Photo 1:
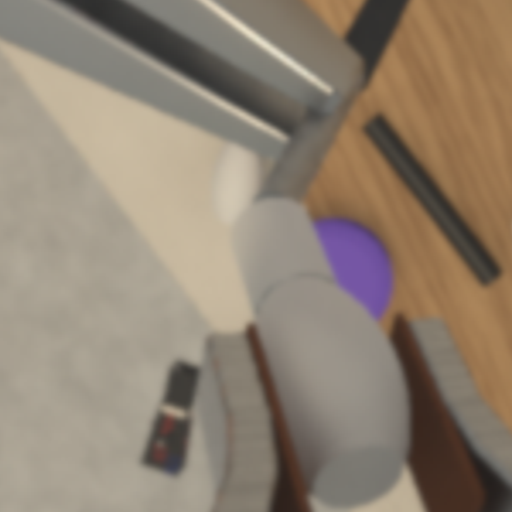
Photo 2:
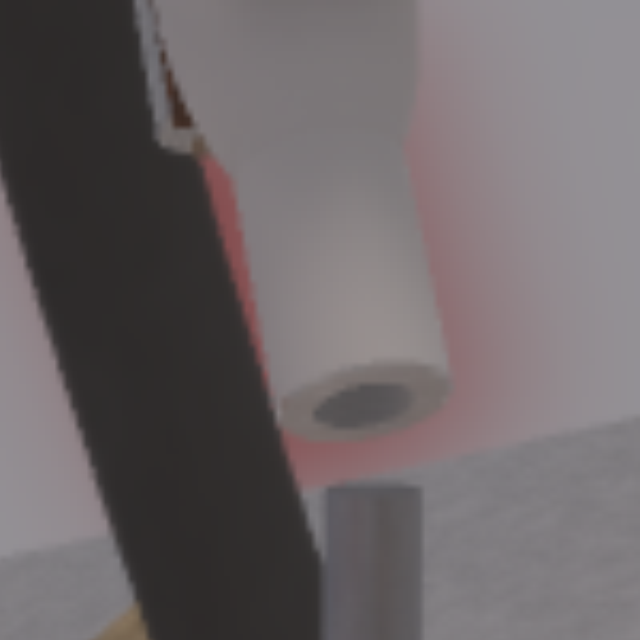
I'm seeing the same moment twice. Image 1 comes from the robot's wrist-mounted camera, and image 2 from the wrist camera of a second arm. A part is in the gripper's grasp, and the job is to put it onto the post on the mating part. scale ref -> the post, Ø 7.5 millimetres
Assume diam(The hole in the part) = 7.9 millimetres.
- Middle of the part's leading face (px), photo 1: (269, 230)
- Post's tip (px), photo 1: (273, 209)
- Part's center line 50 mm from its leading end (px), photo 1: (349, 451)
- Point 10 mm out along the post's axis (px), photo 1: (253, 242)
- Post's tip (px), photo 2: (373, 489)
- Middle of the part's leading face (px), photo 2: (365, 405)
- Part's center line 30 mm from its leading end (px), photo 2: (299, 66)
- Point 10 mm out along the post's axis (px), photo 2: (375, 357)
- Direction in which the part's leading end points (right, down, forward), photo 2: [0.18, 0.93, -0.31]
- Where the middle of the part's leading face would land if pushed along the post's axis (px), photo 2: (364, 487)
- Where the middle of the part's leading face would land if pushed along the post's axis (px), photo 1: (281, 210)
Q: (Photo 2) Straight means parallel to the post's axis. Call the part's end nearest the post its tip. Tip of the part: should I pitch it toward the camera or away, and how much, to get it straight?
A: Away, 30°
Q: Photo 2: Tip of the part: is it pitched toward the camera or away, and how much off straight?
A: Toward, 30°
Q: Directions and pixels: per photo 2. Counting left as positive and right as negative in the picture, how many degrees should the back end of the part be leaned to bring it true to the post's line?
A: -11°
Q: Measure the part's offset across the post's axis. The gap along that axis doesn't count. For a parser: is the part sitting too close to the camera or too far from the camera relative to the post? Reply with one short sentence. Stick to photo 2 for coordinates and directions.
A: It is too far from the camera.
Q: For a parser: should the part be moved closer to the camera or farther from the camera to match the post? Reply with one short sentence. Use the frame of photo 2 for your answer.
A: It should be moved closer to the camera.
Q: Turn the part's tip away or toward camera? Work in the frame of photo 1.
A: toward
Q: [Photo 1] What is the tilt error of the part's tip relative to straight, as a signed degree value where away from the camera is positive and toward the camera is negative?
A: +12°
